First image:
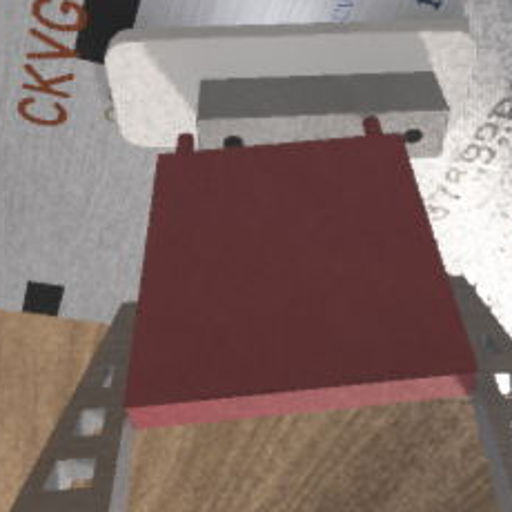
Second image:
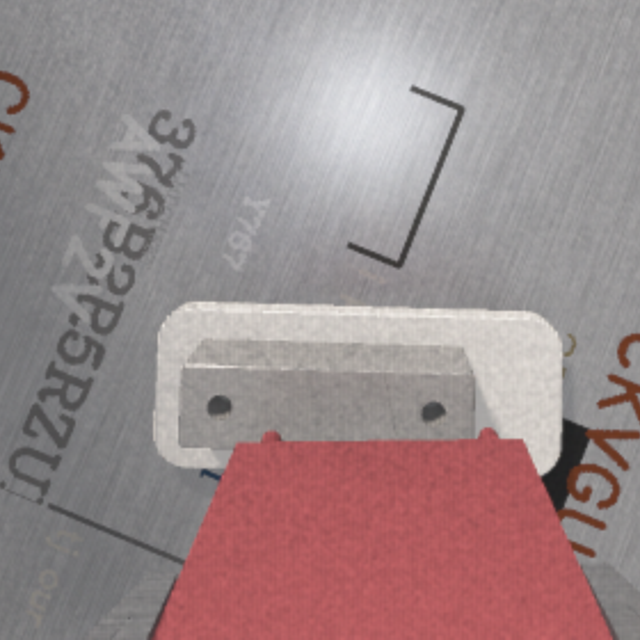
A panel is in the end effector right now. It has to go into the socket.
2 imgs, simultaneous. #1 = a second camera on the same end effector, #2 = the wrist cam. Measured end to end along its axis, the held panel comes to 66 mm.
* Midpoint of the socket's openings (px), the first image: (323, 139)
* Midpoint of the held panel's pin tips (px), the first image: (278, 128)
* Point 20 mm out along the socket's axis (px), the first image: (332, 199)
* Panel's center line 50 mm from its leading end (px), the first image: (295, 311)
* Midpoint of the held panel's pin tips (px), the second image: (379, 437)
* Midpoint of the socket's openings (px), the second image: (326, 411)
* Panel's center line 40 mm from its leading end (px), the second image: (380, 576)
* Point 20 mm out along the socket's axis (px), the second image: (319, 462)
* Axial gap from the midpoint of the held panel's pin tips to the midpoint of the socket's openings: 1 mm
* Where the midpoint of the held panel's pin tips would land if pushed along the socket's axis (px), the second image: (379, 436)
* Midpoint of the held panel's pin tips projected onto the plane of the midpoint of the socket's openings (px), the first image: (278, 127)

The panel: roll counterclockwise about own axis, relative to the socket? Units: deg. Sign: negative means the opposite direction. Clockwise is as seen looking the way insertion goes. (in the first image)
3

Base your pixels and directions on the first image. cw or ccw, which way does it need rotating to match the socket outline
cw

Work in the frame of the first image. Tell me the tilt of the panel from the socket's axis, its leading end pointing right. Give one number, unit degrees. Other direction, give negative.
-1

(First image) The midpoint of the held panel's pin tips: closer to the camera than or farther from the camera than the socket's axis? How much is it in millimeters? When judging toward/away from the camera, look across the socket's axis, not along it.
Closer, 6 mm

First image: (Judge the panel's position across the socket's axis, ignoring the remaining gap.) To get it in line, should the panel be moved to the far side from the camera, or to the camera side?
To the far side from the camera, 6 mm.
